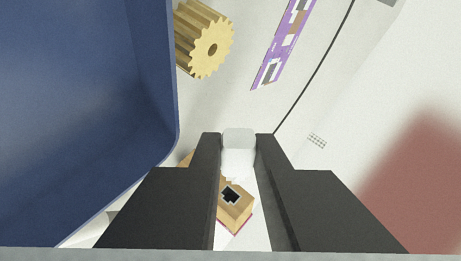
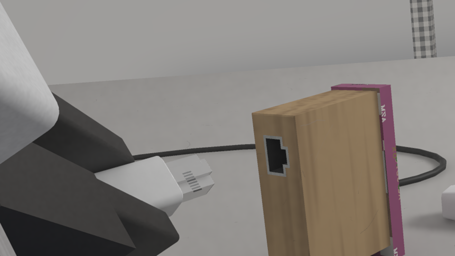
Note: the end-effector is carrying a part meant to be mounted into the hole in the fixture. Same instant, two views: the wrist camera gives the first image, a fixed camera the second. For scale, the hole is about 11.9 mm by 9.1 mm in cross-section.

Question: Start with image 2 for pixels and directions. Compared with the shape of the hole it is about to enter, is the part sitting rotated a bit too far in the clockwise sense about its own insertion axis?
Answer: No
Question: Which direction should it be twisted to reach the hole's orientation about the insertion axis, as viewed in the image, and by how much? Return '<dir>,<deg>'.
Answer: clockwise,40.2
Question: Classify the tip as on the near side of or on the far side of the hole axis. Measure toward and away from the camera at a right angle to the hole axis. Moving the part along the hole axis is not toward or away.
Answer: Far side
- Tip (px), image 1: [235, 175]
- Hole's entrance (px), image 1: [230, 194]
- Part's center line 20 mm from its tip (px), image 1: [236, 162]
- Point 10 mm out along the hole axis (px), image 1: [230, 189]
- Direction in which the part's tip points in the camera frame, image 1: [-0.01, 0.50, 0.87]
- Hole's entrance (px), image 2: [274, 155]
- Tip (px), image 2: [201, 174]
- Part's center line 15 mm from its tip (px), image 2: [164, 185]
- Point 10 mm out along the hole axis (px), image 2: [253, 162]
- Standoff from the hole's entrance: 29.6 mm
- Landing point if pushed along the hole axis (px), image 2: [266, 152]
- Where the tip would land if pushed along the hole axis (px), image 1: [234, 191]
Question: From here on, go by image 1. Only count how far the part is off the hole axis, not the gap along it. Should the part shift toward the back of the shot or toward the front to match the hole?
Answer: Toward the front
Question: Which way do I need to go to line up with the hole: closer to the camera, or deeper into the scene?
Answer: Closer to the camera.
